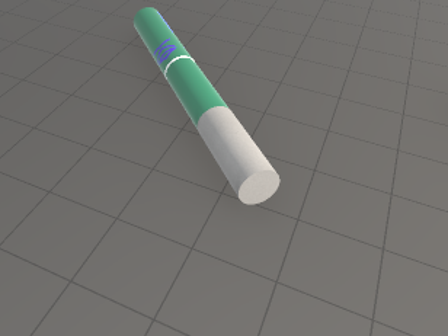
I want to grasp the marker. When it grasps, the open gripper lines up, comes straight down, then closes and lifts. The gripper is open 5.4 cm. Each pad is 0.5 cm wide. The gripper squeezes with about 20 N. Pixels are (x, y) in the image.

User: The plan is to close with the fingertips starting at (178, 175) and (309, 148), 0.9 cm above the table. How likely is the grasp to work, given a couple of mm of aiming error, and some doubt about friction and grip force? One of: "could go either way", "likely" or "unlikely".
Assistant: could go either way
